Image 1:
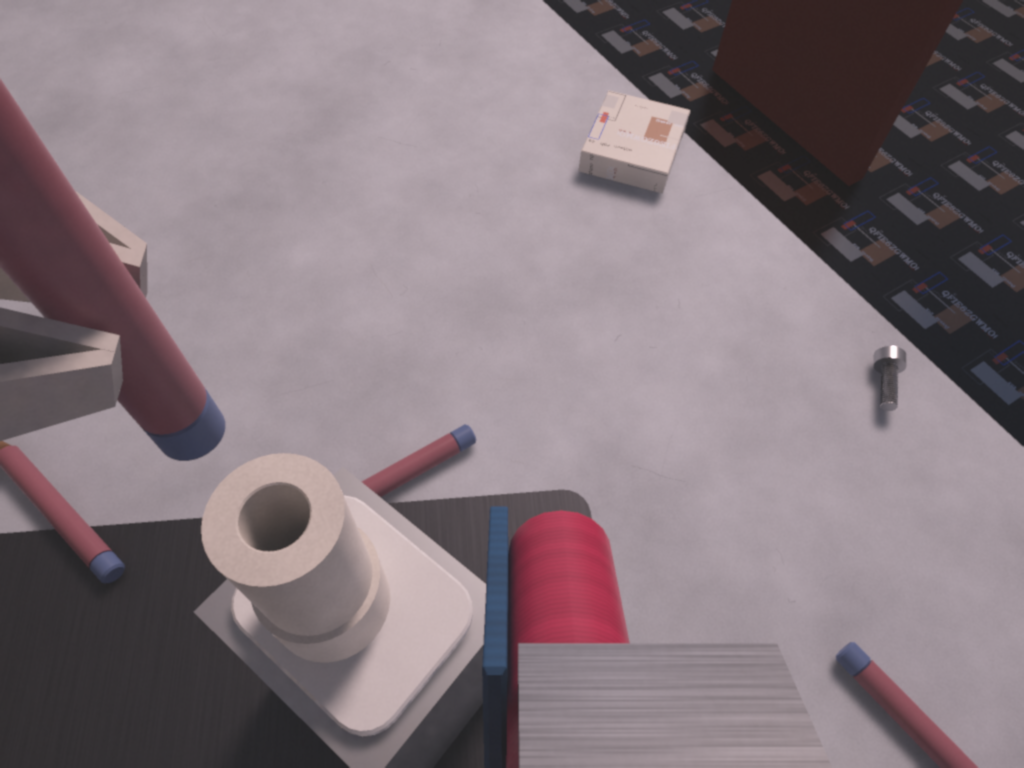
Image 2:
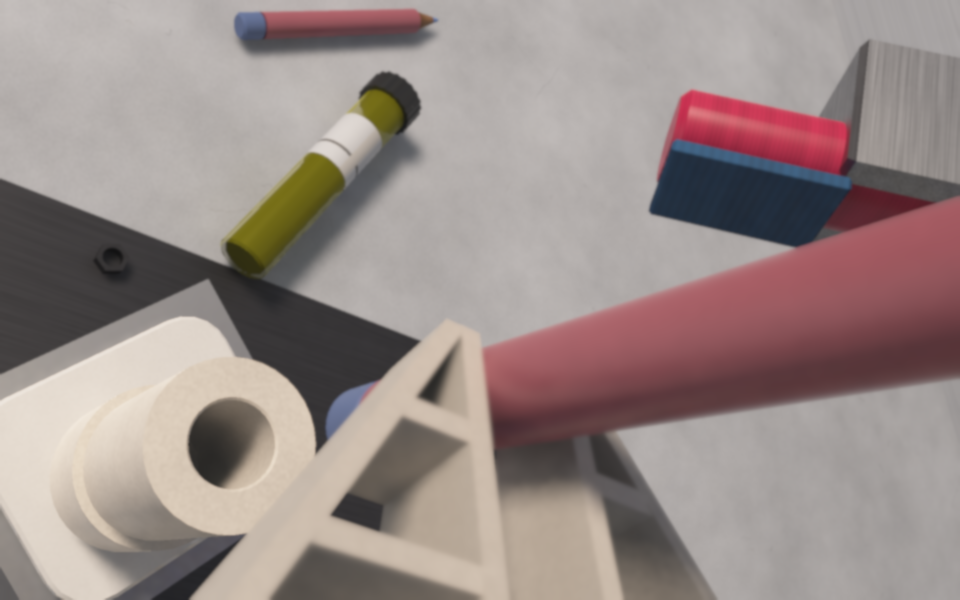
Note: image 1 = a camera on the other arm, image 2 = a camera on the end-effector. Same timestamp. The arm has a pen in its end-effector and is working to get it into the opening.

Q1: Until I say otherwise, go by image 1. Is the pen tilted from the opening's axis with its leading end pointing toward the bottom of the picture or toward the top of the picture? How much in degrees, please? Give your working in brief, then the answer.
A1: Leading end at (193, 434)
50 mm back along its center line: (23, 210)
If it were straight, that would be at (30, 213)
The difference has a component of 3.1 px toward the top of the picture
At about 7.71 px/mm, that's 3.1 / 7.71 = 0.4 mm
Its tail end leans asin(0.4 / 50) = 0° that way
Answer: 0 degrees

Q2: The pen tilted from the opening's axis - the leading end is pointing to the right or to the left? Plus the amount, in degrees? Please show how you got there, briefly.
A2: Leading end at (193, 434)
50 mm back along its center line: (23, 210)
If it were straight, that would be at (30, 213)
The difference has a component of 8.4 px to the left
At about 9.65 px/mm, that's 8.4 / 9.65 = 0.9 mm
Its tail end leans asin(0.9 / 50) = 1° that way, so its leading end points to the right
Answer: right, 1 degree

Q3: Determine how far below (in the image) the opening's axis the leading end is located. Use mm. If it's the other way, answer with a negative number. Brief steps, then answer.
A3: Leading end at (193, 434), opening at (273, 516)
Gap along the axis ≈ 43.0 mm
Pushed straight in, it lands at (263, 528)
Its miss has a component of 11.6 px toward the bottom of the picture
Scale that way ≈ 4.54 px/mm
Offset = 11.6 / 4.54 = 2.6 mm
Answer: 2.6
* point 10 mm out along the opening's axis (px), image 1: (261, 498)
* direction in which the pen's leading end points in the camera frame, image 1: [-0.01, 0.53, 0.85]
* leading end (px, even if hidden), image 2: (360, 428)
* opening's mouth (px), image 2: (233, 443)
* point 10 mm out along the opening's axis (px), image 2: (255, 437)
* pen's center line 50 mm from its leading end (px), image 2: (611, 370)
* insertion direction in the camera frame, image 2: [-0.56, 0.23, 0.79]
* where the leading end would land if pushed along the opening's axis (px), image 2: (243, 458)

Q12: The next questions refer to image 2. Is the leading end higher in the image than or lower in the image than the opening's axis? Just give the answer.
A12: lower

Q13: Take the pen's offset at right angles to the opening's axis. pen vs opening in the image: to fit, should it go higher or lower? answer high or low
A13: high
